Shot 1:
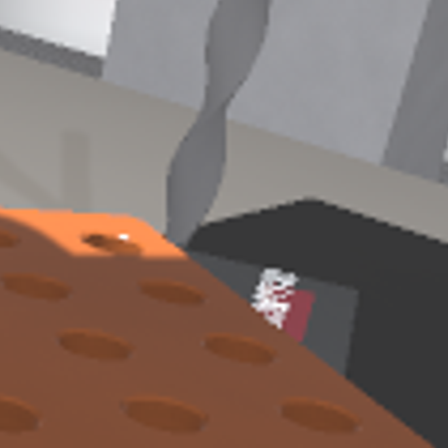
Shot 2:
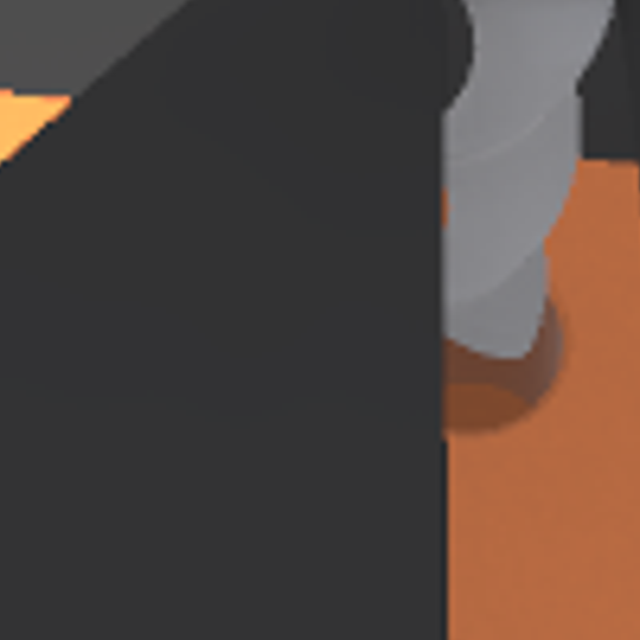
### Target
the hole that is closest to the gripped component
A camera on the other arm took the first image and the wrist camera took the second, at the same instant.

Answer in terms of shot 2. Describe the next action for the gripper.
Swing the gripped component's top 3.9 degrees left, pivoting on its lower end. Move the gripped component 1.3 mm farther from the camera. Then push it straight in.
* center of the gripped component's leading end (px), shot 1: [176, 237]
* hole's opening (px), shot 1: [171, 291]
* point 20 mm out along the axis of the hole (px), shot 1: [202, 160]
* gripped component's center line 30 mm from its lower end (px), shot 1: [236, 31]
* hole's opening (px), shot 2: [469, 338]
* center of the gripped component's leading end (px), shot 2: [467, 311]
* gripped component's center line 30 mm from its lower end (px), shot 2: [506, 93]
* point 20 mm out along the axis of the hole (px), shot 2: [467, 212]
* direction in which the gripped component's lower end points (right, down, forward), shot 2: [-0.06, 0.45, 0.89]
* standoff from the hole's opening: 8.4 mm
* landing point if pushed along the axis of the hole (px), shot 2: [467, 361]
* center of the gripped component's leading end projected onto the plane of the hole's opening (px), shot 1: [164, 291]

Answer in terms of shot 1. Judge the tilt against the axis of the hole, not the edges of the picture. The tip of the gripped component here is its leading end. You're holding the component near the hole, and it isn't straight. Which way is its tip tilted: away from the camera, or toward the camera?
away
